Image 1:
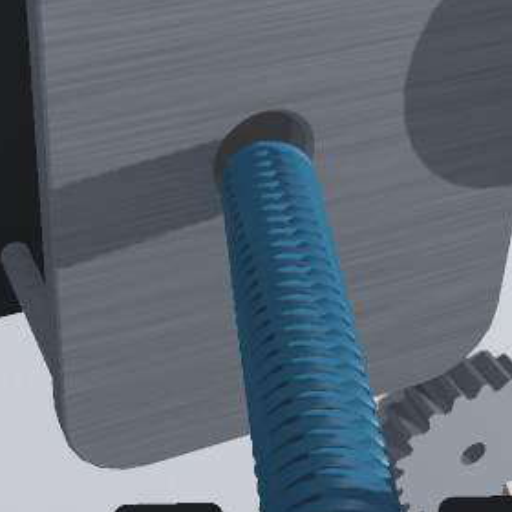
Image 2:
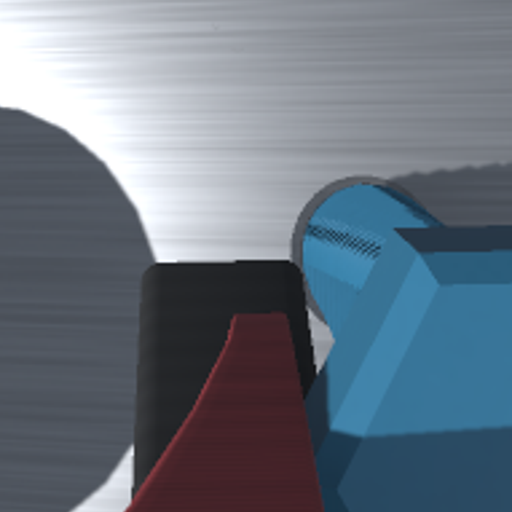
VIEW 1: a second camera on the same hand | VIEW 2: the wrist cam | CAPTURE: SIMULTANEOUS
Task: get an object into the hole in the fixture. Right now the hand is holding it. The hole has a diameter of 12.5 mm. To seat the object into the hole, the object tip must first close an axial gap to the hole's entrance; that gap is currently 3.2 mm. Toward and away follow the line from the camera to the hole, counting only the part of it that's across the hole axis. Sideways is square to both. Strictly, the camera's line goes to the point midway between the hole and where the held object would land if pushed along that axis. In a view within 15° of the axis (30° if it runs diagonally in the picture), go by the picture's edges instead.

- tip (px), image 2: [368, 251]
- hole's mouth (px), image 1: [264, 158]
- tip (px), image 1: [267, 178]
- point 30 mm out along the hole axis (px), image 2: [265, 298]
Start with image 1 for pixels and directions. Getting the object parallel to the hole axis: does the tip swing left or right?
left
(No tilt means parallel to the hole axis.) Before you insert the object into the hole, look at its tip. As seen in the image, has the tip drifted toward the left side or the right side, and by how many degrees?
The right side, 15 degrees
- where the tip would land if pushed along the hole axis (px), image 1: [256, 165]
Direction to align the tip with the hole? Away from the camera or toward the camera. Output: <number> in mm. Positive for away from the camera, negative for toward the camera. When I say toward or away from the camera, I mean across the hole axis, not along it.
0
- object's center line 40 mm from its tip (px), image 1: [311, 412]
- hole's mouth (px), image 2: [365, 256]
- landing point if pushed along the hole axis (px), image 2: [376, 248]
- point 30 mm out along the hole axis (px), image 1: [388, 305]
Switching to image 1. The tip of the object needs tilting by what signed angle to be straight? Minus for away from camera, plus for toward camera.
+13°
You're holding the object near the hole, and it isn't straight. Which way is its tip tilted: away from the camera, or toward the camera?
away
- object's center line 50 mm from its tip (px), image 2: [455, 357]
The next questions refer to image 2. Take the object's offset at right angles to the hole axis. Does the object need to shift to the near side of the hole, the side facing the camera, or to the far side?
far
